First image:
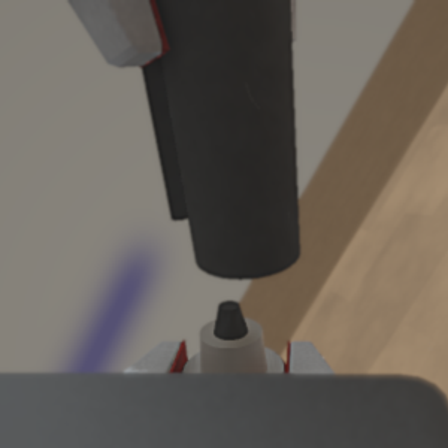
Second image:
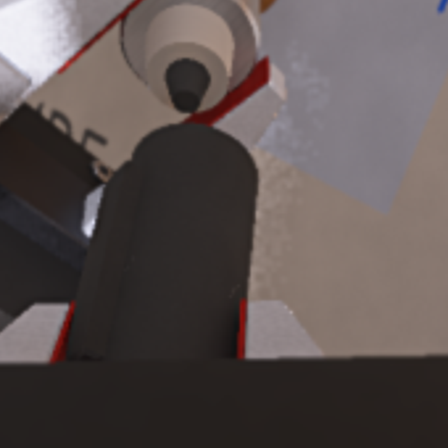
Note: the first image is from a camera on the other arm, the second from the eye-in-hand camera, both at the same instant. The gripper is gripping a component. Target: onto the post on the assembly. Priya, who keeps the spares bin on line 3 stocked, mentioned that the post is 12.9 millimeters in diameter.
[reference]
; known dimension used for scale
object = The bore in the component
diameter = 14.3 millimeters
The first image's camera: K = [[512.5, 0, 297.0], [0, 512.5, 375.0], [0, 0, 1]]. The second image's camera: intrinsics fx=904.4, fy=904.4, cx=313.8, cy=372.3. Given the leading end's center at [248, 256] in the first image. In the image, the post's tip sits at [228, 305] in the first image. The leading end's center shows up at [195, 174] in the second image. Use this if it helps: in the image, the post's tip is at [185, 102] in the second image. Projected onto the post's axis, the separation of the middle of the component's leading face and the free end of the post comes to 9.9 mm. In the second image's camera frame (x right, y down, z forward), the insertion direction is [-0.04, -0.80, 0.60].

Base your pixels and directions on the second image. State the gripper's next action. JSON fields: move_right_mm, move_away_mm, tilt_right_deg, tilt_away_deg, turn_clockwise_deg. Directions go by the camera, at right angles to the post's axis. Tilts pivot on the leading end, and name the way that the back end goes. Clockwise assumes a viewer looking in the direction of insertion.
{"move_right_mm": -1.9, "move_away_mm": -4.1, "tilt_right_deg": 4, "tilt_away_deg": -1, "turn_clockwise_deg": 0}
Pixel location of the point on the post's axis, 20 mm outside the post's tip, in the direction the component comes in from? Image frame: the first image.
[219, 189]
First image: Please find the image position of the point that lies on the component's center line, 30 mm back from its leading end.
[225, 38]
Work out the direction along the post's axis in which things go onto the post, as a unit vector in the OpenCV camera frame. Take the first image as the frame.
[0.00, 0.82, 0.57]
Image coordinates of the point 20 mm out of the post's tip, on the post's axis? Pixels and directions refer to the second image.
[178, 201]
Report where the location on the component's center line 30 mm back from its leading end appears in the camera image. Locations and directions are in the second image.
[166, 347]
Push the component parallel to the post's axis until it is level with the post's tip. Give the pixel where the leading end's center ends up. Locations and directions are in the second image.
[197, 127]
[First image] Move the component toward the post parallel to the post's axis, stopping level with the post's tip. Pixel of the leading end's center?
[251, 309]
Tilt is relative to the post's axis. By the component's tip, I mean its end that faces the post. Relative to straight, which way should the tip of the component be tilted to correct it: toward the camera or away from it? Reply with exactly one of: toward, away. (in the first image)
toward
